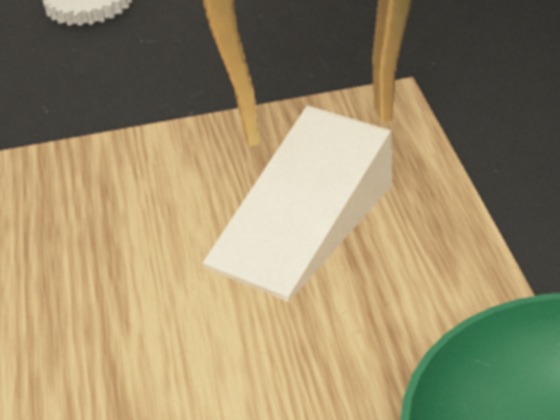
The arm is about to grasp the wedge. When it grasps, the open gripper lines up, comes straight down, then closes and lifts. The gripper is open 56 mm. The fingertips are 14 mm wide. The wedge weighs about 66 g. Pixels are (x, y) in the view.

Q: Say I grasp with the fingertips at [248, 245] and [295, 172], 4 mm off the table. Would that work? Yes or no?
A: No
